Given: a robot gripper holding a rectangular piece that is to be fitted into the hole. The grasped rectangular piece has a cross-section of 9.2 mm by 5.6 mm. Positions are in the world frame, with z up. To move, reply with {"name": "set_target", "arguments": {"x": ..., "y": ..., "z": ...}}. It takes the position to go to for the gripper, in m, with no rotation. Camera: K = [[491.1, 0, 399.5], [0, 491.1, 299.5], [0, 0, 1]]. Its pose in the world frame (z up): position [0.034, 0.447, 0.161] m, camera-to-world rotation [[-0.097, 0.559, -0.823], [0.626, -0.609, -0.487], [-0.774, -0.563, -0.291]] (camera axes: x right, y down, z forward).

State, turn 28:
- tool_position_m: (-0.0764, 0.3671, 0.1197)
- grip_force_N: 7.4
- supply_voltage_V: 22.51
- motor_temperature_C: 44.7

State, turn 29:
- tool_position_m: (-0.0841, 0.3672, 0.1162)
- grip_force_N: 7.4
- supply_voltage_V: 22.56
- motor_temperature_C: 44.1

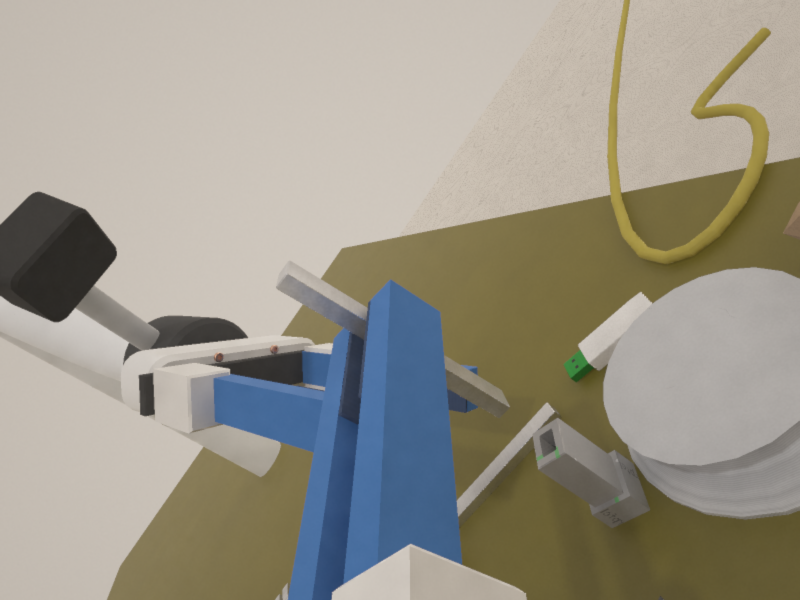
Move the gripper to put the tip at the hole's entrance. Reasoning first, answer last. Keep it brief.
Now at (-0.0841, 0.3672, 0.1162)
Move by (-0.0010, -0.0026, -0.0257)
x: -0.0841 - 0.0010 = -0.0851
y: 0.3672 - 0.0026 = 0.3646
z: 0.1162 - 0.0257 = 0.0905
Answer: {"name": "set_target", "arguments": {"x": -0.0851, "y": 0.3646, "z": 0.0905}}

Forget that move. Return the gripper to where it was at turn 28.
{"name": "set_target", "arguments": {"x": -0.0764, "y": 0.3671, "z": 0.1197}}

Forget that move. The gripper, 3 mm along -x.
{"name": "set_target", "arguments": {"x": -0.0871, "y": 0.3672, "z": 0.1162}}
